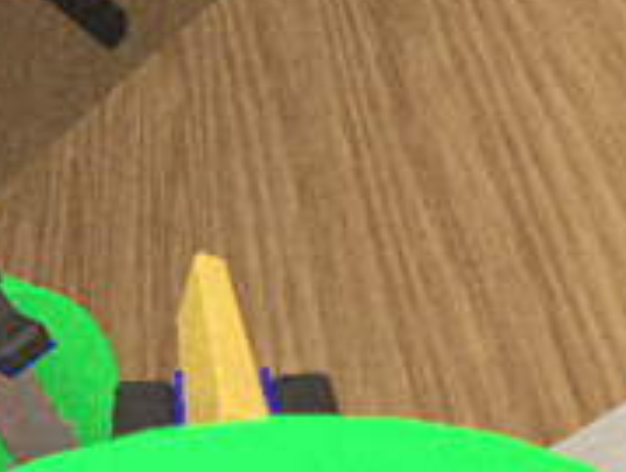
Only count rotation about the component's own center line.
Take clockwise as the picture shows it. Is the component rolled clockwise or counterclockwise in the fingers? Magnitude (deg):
18° clockwise

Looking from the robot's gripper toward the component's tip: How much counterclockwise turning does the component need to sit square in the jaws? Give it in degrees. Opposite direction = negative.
18

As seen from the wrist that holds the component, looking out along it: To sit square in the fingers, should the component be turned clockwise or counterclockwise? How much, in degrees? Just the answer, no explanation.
18° counterclockwise

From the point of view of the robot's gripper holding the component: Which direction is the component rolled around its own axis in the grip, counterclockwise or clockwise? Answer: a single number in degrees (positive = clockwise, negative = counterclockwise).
18
